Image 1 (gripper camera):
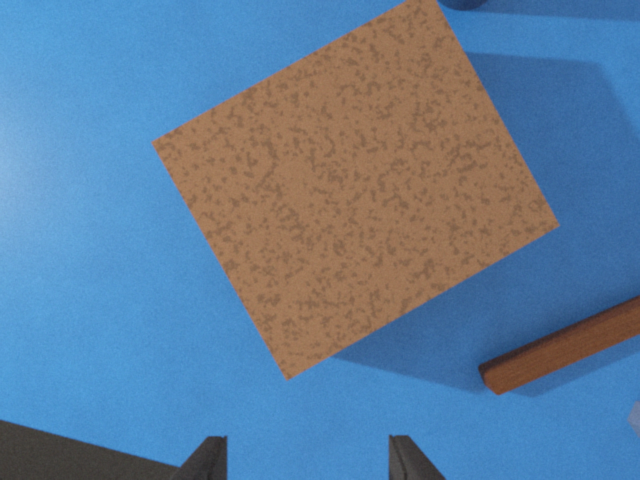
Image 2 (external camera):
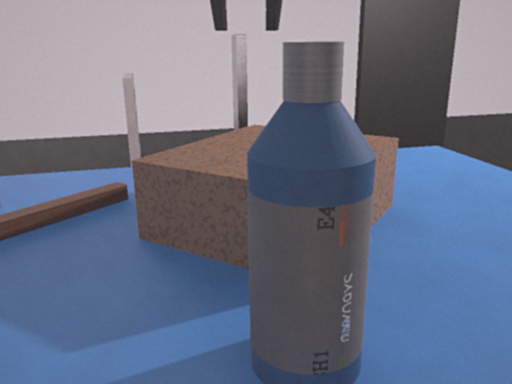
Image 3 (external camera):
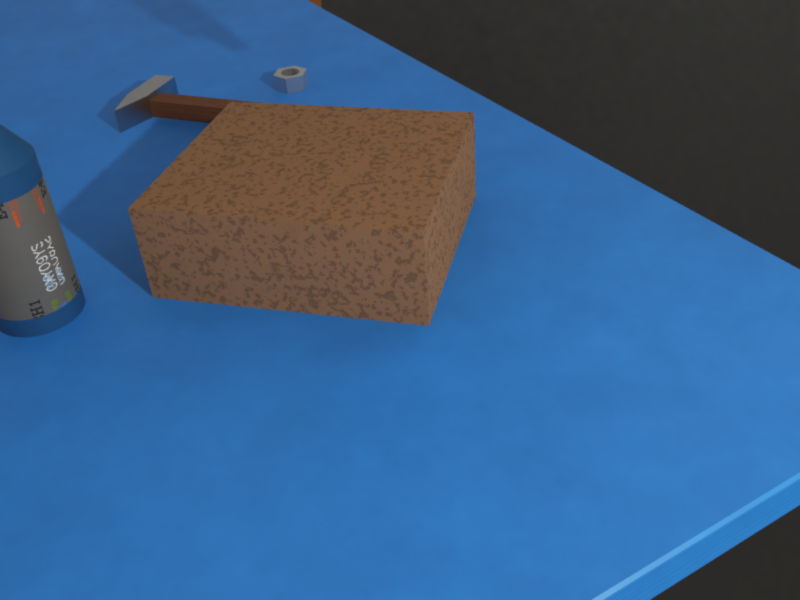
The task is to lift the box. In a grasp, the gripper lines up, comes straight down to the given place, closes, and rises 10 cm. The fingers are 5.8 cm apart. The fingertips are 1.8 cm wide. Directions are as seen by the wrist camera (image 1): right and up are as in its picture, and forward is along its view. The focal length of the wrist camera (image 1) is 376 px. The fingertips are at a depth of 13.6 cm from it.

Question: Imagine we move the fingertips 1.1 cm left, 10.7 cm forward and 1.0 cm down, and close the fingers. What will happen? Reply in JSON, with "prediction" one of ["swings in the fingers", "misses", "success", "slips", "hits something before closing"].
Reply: {"prediction": "misses"}

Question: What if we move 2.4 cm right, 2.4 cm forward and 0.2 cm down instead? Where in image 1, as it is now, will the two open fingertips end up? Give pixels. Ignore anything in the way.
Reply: [299, 430] and [435, 429]

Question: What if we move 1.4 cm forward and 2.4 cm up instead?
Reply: [236, 379] and [382, 378]

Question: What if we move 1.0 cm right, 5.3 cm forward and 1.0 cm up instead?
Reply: [274, 379] and [389, 378]

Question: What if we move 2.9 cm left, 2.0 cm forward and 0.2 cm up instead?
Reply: [169, 427] and [310, 426]

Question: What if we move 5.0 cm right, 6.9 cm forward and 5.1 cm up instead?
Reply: [351, 290] and [456, 290]

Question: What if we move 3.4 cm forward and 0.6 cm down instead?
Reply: [246, 427] and [374, 427]

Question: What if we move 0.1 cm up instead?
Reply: [227, 457] and [388, 455]
